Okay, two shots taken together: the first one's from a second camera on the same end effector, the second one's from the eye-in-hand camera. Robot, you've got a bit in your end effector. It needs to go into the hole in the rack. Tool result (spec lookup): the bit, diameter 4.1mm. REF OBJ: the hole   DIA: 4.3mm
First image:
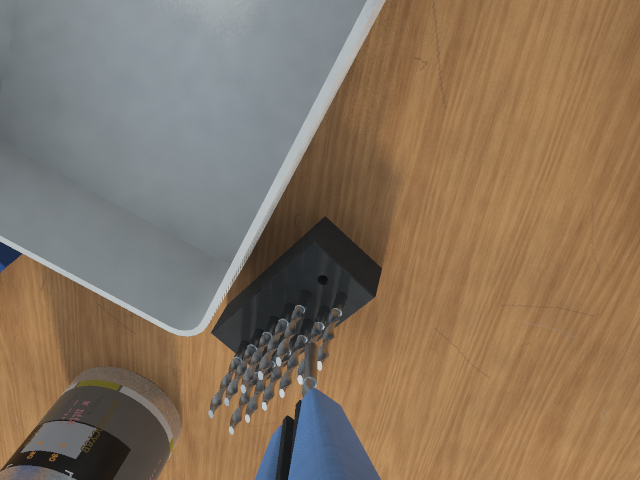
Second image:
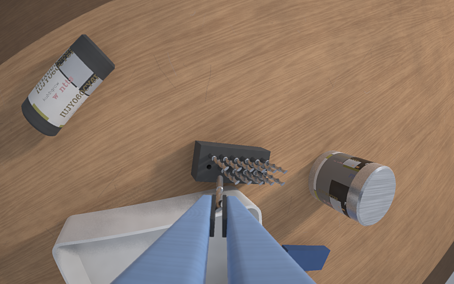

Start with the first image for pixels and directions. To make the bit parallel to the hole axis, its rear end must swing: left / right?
left
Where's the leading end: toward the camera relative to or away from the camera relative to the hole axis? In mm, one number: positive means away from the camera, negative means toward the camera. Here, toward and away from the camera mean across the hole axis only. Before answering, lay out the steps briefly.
The first image: leading end at (311, 347), hole at (322, 280)
The second image: leading end at (219, 178), hole at (209, 167)
Let g be the gap along the axis, d the offset away from the first image's camera, and s the offset to the right in the first image
s ≈ 4.3 mm
In the first image it looks 21.2 mm out along the axis: 0.57 g + 0.82 d - 0.01 s = 21.2
In the second image it looks 0.2 mm across the axis (down is positive): -0.9 d - 0.44 s = 0.2
Solving: g = 40.6 mm, d = -2.3 mm
=> -2.3
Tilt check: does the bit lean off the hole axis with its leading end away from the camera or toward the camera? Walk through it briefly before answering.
Leading end at (311, 347)
20 mm back along its center line: (310, 377)
If it were straight, that would be at (296, 391)
The difference has a component of 15.2 px toward the camera
At about 2.57 px/mm, that's 15.2 / 2.57 = 5.9 mm
Its rear end leans asin(5.9 / 20) = 17° that way, so its leading end points away from the camera
=> away
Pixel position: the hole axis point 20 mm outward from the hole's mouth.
(311, 310)
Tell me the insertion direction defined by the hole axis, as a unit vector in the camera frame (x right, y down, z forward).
[0.21, -0.48, 0.85]
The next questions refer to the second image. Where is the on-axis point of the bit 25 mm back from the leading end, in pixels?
(219, 190)
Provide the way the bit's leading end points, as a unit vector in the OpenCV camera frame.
[-0.02, -0.16, 0.99]
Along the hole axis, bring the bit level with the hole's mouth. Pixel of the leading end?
(204, 163)
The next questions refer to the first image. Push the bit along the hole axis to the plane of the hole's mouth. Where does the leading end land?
(335, 279)
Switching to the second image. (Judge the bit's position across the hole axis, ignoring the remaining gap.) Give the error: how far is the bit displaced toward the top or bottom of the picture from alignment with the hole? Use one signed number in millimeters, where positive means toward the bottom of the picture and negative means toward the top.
-3.5 mm
